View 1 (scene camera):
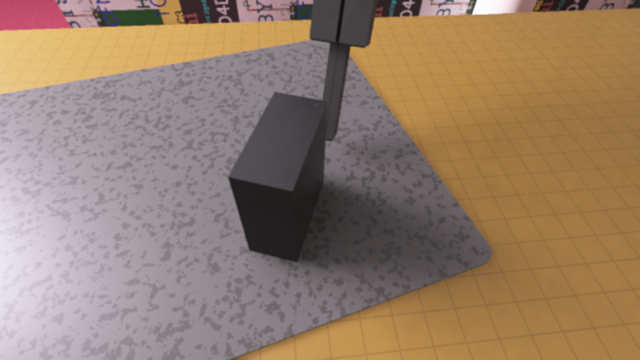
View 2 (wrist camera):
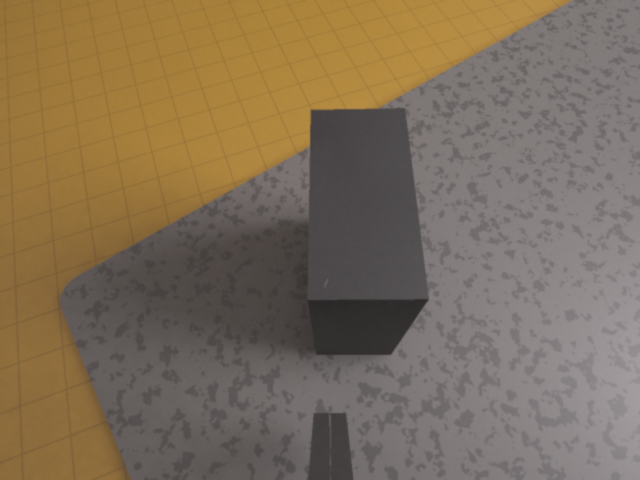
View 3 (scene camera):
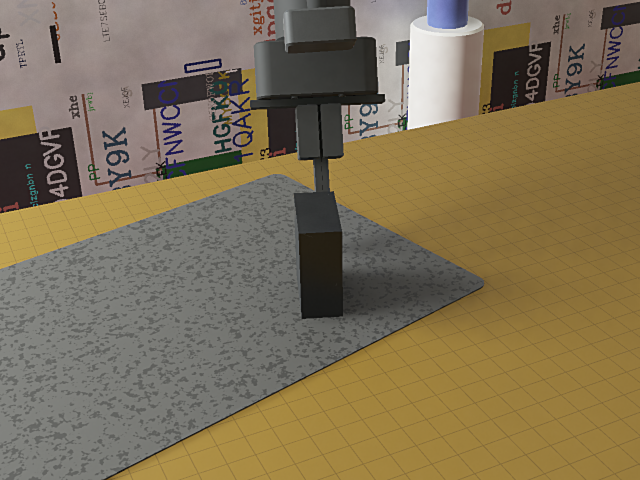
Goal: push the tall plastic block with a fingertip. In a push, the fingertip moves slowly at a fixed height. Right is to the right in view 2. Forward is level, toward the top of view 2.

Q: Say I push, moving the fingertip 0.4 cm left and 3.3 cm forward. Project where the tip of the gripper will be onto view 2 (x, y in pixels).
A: (317, 331)

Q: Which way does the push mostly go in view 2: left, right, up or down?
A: up

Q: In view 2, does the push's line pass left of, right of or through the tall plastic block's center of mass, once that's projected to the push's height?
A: Left of it

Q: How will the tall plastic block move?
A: It slides, and turns clockwise by about 5° (seen from above).

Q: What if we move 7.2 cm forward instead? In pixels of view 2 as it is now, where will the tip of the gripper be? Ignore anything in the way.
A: (328, 233)
